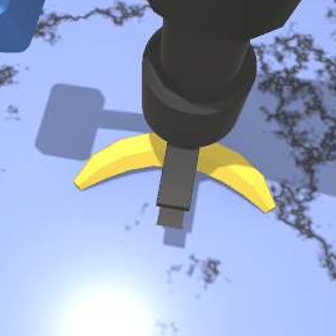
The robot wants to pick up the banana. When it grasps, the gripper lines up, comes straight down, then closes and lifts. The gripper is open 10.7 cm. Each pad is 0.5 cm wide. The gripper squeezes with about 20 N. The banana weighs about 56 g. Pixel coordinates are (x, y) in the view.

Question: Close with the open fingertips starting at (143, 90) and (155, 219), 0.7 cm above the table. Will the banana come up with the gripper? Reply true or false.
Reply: true
